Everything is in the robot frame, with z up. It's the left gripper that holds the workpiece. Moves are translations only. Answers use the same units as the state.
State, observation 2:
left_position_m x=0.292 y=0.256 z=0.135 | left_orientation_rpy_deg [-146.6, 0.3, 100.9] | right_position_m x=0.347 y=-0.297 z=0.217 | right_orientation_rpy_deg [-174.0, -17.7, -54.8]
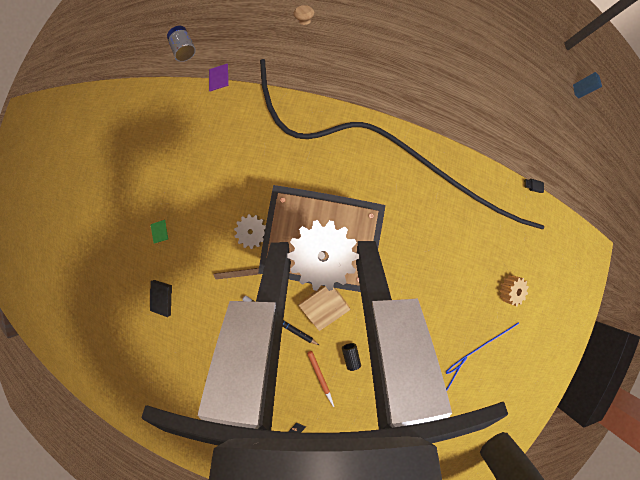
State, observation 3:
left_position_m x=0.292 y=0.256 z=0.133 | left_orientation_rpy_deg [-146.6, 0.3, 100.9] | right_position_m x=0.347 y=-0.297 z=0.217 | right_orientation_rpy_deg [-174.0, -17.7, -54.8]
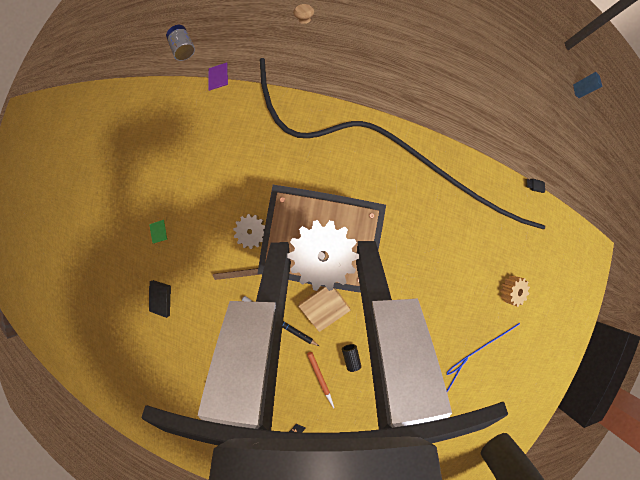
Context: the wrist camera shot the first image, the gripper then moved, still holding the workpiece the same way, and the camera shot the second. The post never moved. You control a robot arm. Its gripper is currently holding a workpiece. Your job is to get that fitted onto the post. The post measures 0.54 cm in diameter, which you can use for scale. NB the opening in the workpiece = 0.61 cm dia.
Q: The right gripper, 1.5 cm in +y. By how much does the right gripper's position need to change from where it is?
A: x=0.000 y=0.015 z=0.000
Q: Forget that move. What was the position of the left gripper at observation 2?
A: x=0.292 y=0.256 z=0.135
